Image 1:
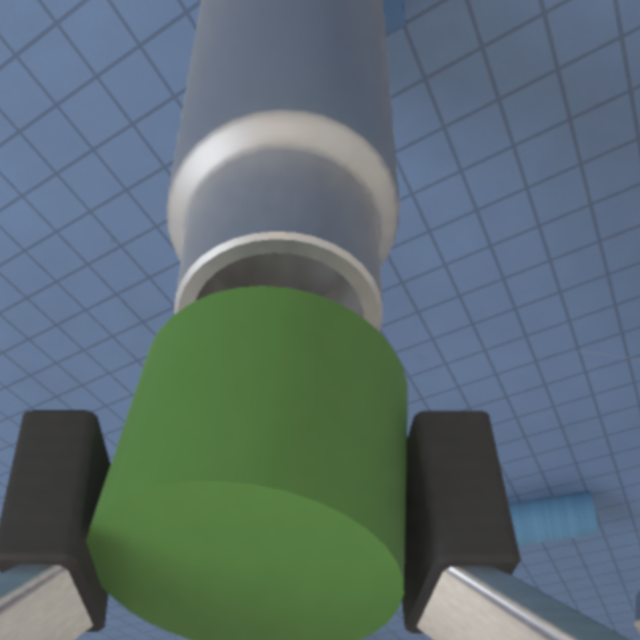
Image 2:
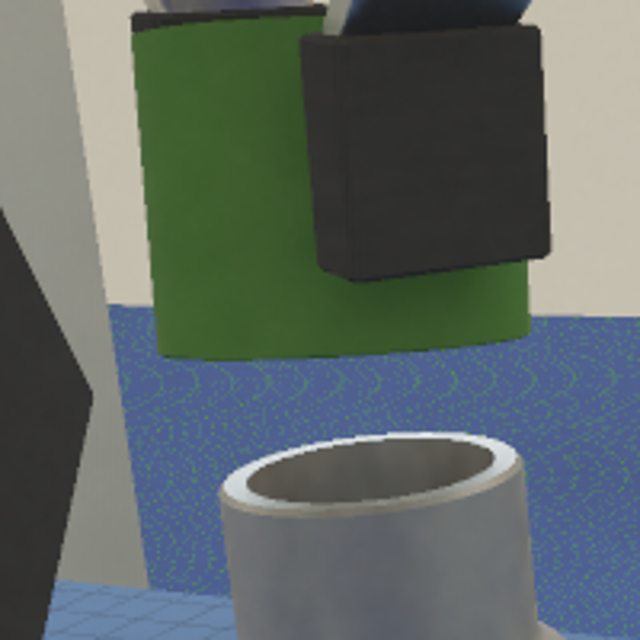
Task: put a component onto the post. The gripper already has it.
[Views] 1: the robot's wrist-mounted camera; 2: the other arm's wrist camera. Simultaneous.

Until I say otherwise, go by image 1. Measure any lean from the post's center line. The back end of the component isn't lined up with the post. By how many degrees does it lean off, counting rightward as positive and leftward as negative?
-5°

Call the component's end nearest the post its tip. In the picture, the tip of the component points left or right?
right

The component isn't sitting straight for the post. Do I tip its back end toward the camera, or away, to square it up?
Away

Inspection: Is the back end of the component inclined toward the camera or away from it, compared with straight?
The back end is inclined 5° toward the camera.

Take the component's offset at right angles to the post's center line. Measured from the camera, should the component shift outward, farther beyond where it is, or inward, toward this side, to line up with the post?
Inward
